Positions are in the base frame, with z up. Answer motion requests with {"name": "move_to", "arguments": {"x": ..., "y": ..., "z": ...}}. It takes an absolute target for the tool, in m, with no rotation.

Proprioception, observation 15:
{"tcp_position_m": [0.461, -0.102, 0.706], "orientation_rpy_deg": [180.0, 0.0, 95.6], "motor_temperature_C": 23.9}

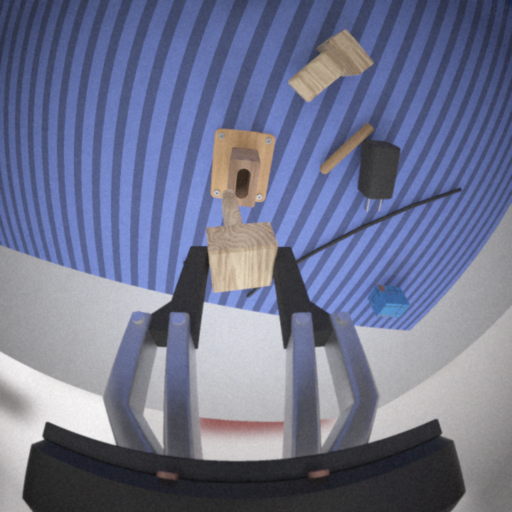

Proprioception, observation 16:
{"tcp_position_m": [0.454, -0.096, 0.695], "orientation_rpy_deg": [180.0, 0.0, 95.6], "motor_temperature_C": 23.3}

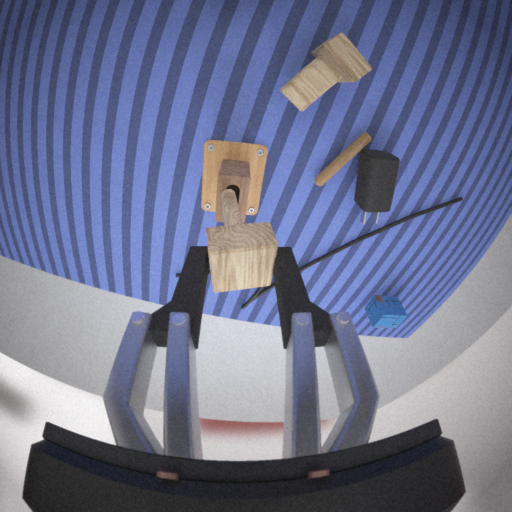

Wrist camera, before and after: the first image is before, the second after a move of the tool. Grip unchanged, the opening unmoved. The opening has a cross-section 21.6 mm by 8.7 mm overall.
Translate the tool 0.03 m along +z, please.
{"name": "move_to", "arguments": {"x": 0.454, "y": -0.096, "z": 0.725}}

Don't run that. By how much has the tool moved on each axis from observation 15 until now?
[-0.007, 0.006, -0.011]
